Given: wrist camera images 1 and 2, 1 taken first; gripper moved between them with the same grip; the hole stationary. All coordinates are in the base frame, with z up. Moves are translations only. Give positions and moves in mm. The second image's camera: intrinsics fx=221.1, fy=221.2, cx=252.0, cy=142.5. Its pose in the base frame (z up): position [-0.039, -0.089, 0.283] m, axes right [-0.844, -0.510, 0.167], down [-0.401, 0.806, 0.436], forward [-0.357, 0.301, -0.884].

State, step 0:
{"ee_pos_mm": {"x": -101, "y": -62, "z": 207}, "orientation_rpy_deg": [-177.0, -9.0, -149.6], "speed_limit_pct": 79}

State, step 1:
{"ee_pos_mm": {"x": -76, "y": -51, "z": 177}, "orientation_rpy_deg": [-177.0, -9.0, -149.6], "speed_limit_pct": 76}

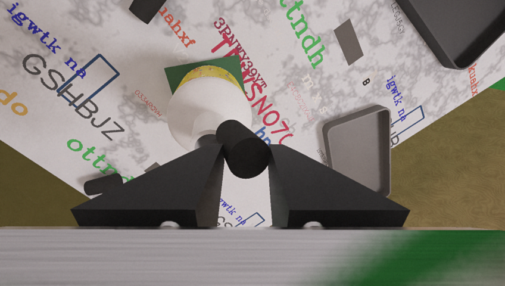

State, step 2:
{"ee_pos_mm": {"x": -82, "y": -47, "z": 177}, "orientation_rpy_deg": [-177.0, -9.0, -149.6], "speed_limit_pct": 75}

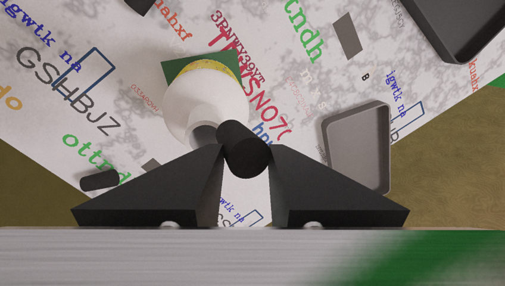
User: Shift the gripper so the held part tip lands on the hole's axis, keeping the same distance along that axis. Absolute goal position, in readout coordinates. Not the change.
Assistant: {"x": -71, "y": -33, "z": 177}

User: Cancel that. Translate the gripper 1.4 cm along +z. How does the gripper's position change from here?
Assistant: {"x": 0, "y": 0, "z": 14}

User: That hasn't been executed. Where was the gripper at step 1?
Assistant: {"x": -76, "y": -51, "z": 177}

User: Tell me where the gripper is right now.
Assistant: {"x": -82, "y": -47, "z": 177}

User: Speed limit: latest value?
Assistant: 75%
